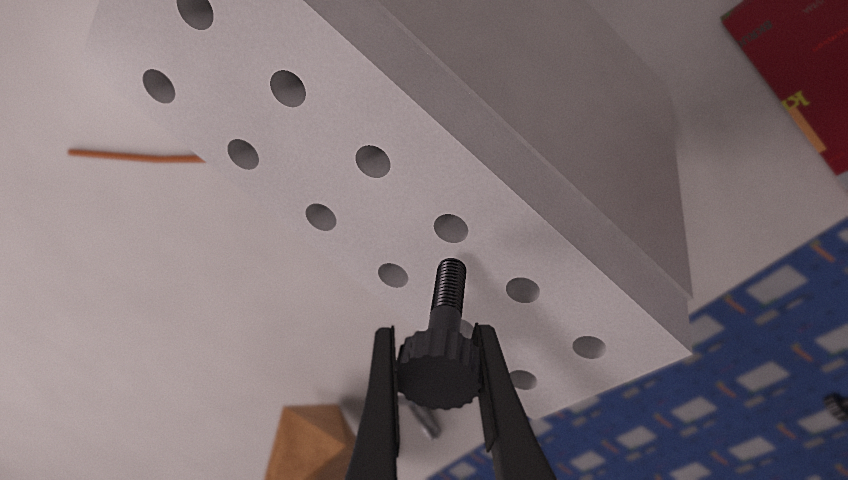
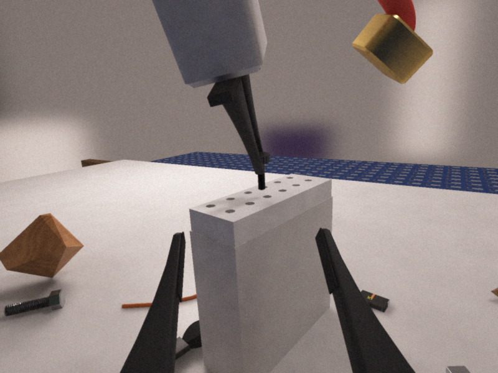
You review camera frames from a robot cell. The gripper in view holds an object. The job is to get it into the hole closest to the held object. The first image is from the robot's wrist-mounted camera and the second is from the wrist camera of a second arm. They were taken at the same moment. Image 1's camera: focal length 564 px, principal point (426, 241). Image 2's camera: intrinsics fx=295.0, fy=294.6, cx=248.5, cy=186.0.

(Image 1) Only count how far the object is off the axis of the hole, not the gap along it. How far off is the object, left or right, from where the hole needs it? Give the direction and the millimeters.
3.2 mm right
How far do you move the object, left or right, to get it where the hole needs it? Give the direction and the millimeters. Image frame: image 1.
3.2 mm left
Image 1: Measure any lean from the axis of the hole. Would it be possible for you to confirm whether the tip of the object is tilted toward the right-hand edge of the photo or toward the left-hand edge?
It is tilted toward the left-hand edge.
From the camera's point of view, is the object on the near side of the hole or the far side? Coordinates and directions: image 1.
The far side.
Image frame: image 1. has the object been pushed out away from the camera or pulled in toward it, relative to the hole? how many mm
pushed out away from the camera, 3.4 mm
